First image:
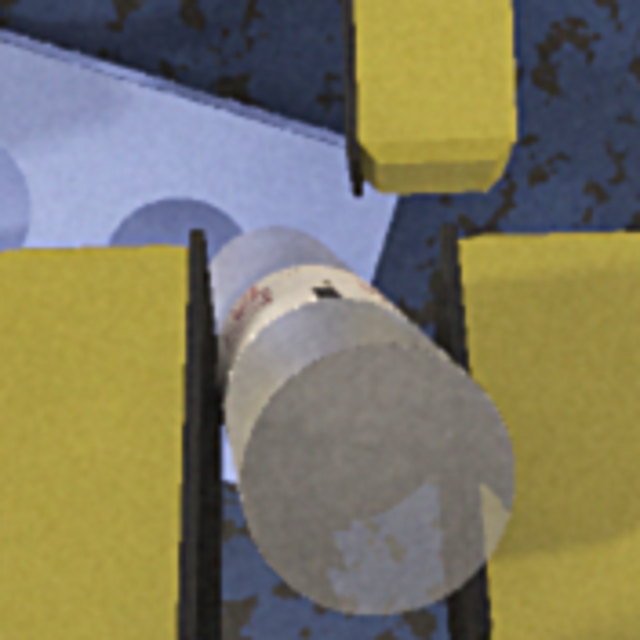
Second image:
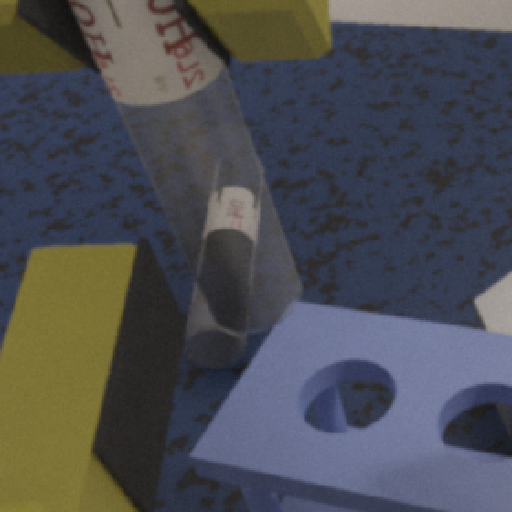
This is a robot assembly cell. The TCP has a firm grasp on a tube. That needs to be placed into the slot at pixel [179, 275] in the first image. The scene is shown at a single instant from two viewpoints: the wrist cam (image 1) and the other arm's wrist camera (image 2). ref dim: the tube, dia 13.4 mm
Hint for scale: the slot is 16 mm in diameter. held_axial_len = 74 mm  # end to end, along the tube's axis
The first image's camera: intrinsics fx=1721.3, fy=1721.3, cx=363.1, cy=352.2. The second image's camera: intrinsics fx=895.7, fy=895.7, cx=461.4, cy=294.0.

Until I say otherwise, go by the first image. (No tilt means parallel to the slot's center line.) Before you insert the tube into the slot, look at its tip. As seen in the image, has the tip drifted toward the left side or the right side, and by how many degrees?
The left side, 3.2 degrees
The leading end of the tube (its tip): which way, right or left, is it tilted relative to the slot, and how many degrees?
Left, 3.2°
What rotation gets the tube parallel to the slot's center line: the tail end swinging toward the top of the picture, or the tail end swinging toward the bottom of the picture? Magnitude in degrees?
1.4 deg down
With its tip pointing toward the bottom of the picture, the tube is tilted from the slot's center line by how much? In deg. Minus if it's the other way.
+1.4
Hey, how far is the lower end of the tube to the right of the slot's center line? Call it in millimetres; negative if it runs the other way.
+9.5
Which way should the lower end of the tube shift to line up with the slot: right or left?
left
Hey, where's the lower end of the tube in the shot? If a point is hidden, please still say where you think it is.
x=274, y=299
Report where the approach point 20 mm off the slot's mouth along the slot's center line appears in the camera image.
x=169, y=304
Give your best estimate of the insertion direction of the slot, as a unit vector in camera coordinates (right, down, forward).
[-0.06, -0.17, 0.98]
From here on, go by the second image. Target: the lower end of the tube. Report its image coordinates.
x=258, y=303
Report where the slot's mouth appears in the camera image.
x=346, y=395
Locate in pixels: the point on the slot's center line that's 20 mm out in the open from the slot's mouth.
x=324, y=302
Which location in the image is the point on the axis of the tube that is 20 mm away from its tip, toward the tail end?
x=214, y=192
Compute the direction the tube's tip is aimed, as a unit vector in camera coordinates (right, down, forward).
[0.14, 0.73, 0.67]
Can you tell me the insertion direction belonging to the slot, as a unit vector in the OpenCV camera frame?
[0.08, 0.75, 0.65]
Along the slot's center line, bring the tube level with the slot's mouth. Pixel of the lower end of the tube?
x=288, y=400
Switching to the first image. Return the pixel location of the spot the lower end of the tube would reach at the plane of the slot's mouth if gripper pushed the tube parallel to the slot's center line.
x=272, y=269
